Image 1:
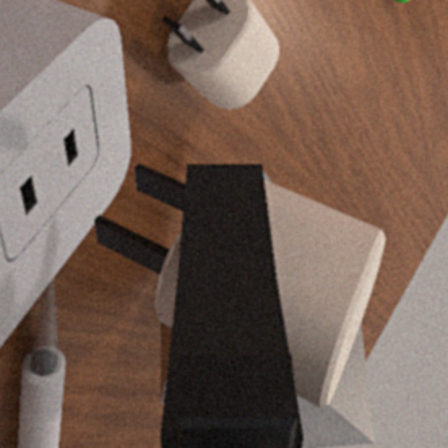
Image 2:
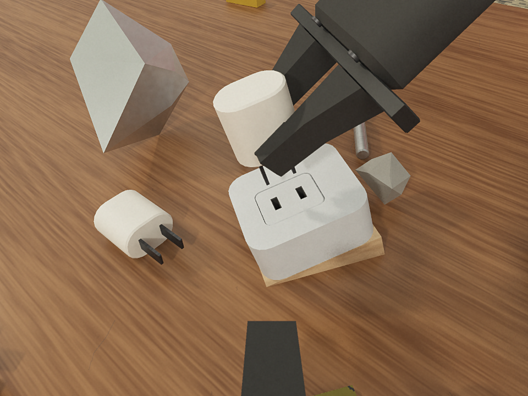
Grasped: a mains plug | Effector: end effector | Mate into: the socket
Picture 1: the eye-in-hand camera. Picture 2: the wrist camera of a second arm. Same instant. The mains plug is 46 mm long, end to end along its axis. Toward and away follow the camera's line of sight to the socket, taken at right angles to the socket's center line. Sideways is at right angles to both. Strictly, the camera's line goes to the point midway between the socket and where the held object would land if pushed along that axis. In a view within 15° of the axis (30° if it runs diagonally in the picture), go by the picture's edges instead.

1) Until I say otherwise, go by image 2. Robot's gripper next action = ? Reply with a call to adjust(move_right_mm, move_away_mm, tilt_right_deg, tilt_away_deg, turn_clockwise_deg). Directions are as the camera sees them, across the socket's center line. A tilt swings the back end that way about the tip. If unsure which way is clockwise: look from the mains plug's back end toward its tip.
adjust(0.3, 0.0, 0, 0, 0)

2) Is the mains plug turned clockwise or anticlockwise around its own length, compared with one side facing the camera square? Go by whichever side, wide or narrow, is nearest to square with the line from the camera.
anticlockwise
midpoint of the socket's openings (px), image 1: [50, 170]
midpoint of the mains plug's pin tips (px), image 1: [117, 201]
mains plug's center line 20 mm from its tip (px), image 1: [213, 247]
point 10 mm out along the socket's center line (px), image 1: [93, 191]
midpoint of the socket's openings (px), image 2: [288, 198]
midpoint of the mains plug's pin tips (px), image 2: [279, 175]
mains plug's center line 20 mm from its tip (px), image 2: [267, 141]
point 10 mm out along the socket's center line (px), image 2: [283, 183]
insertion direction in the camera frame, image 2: [0.28, 0.67, 0.69]
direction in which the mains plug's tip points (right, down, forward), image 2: [0.28, 0.67, 0.69]
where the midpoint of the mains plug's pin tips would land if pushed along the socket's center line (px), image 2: [288, 198]
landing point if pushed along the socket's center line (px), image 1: [51, 169]
